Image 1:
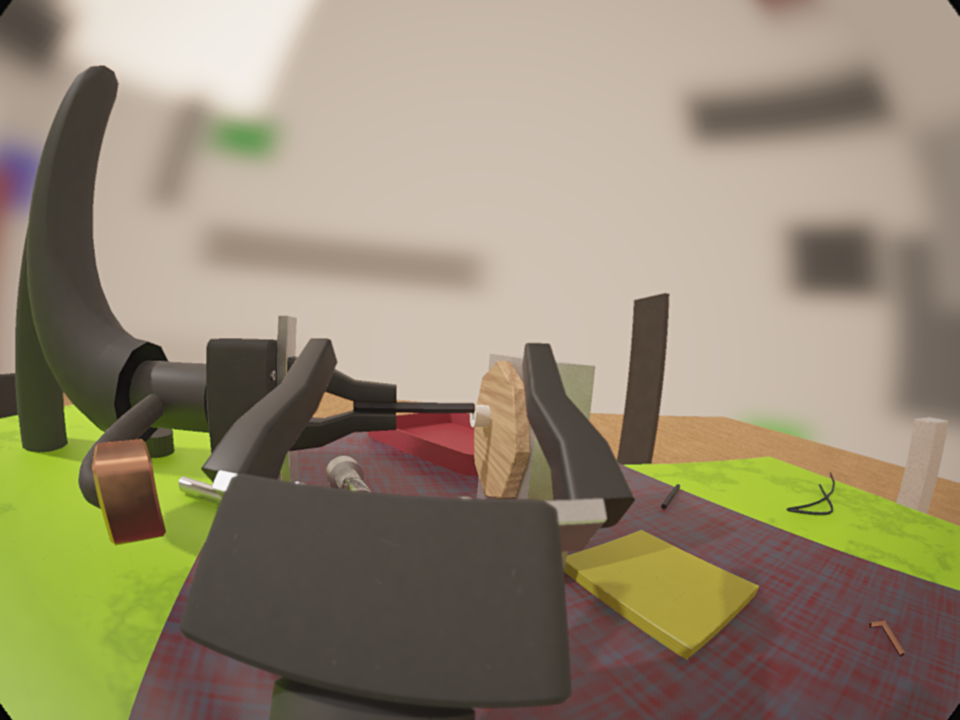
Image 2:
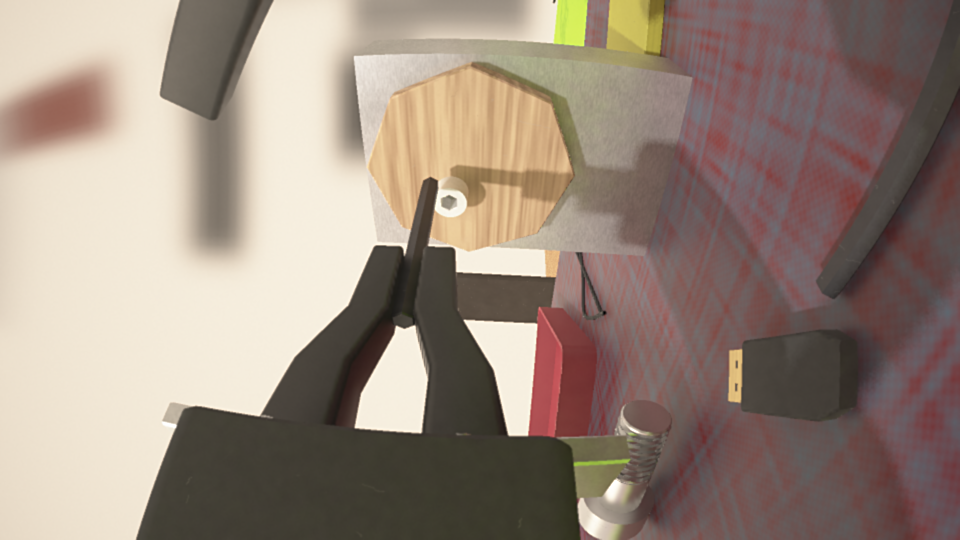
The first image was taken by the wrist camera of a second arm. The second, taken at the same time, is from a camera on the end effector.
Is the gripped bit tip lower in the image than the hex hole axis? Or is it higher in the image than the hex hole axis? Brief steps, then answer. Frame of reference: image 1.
Tip at (474, 408), hex hole at (472, 415)
Gap along the axis ≈ 2.0 mm
Pushed straight in, it lands at (477, 408)
Its miss has a component of 7.8 px up in the image
Scale that way ≈ 1.69 px/mm
Offset = 7.8 / 1.69 = 4.6 mm
Answer: Higher
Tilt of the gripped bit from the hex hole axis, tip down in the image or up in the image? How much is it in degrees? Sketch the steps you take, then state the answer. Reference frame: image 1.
Tip at (474, 408)
50 mm back along its center line: (386, 406)
If it were straight, that would be at (386, 403)
The difference has a component of 3.4 px down in the image
At about 1.81 px/mm, that's 3.4 / 1.81 = 1.9 mm
Its rear end leans asin(1.9 / 50) = 2° that way, so its tip points up in the image
Answer: Up, 2°
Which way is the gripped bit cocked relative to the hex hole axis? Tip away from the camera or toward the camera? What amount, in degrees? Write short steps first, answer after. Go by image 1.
If it were straight, the gripped bit would be seen about 75° from end-on
It's seen about 76° from end-on
Its rear end leans 76 - 75 = 1° away from the camera, so its tip points toward the camera
Answer: Toward, 1°
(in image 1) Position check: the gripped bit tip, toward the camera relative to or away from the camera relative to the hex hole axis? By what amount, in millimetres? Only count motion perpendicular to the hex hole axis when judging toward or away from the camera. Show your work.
Image 1: tip at (474, 408), hex hole at (472, 415)
Image 2: tip at (431, 183), hex hole at (449, 202)
Let g be the gap along the axis, d the offset away from image 1's camera, and s the offset downward in image 1
s ≈ -4.6 mm
In image 1 it looks -0.7 mm out along the axis: 0.97 g + 0.25 d = -0.7
In image 2 it looks -5.6 mm out along the axis: 0.55 g + 0.78 d - 0.31 s = -5.6
Solving: g = 2.0 mm, d = -10.4 mm
Answer: Toward, 10.4 mm
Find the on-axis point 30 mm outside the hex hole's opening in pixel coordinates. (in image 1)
(423, 413)
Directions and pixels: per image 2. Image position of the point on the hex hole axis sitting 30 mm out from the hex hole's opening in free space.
(439, 251)
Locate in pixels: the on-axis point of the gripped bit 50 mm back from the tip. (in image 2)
(412, 273)
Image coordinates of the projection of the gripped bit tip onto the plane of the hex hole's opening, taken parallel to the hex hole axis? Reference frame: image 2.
(431, 181)
